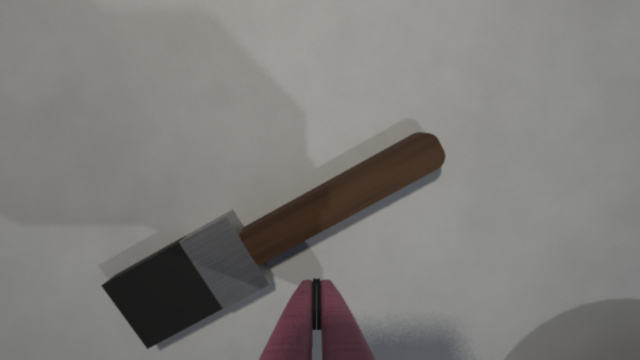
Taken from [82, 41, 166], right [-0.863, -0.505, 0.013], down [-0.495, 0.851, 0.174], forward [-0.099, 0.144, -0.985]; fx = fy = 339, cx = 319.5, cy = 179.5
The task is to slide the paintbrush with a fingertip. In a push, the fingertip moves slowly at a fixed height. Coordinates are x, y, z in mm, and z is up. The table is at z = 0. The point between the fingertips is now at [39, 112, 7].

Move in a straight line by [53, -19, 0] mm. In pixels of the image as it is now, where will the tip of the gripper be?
[241, 205]

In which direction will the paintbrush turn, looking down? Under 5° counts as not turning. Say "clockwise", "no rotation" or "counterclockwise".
counterclockwise
